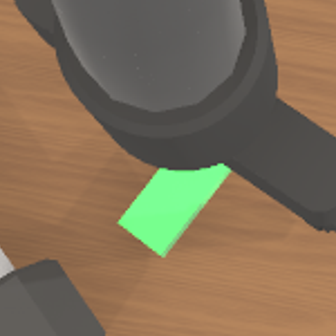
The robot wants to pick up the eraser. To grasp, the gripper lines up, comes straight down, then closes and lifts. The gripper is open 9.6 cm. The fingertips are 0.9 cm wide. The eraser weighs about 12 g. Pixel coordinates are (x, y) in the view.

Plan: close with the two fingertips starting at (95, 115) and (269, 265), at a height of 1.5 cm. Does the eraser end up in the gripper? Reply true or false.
false
